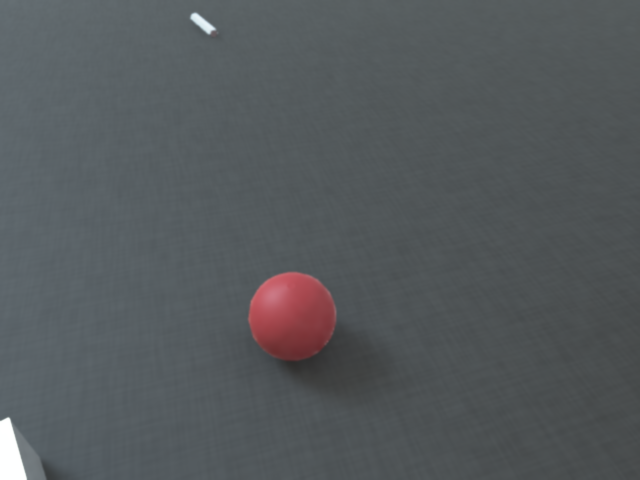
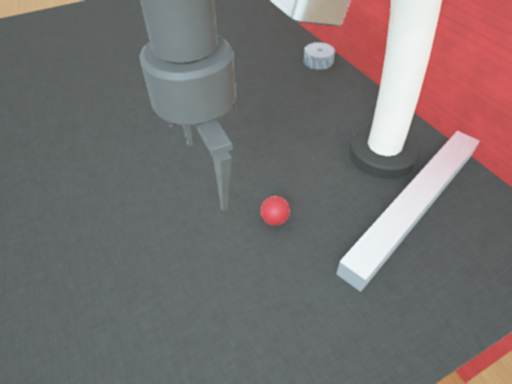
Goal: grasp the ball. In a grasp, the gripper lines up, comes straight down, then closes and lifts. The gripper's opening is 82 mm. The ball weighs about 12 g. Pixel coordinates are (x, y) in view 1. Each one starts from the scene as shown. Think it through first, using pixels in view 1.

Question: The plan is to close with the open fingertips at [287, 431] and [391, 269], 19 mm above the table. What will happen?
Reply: Way in: clear.
Between the pads: nothing. They close 5 mm to the side of it.
Answer: The fingers miss it, and close on air.

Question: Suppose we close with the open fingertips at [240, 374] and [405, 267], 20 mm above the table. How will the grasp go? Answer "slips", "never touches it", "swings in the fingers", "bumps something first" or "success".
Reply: Way in: clear.
The fingers overlap it by 11 mm from their tips.
They meet a corner or a slope.
That's too steep for friction to hold.
Answer: slips
